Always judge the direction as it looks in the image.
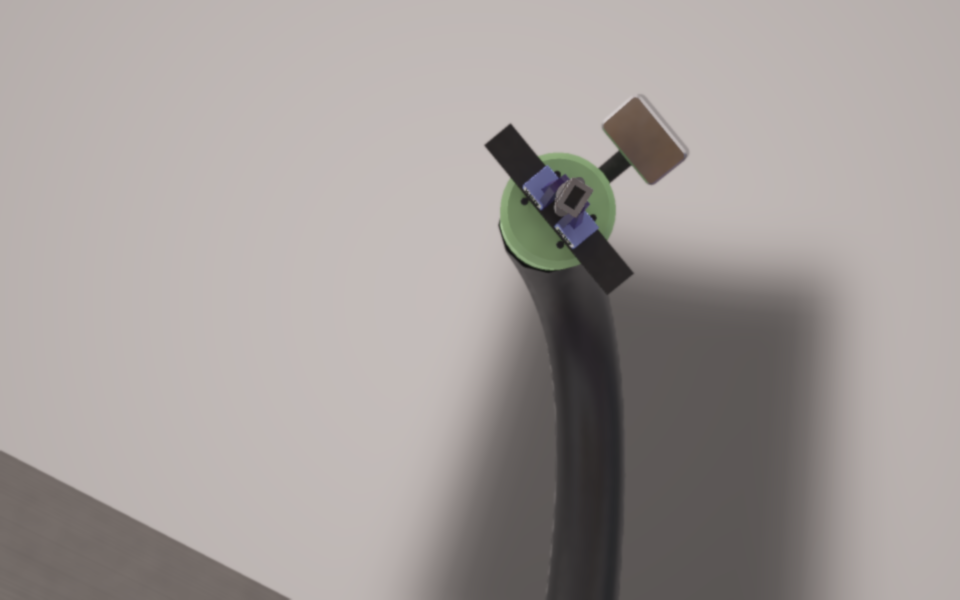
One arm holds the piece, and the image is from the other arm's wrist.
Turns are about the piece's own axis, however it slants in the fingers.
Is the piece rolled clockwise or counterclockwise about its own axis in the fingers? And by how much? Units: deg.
18° counterclockwise
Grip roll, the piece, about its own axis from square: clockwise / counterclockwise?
Counterclockwise
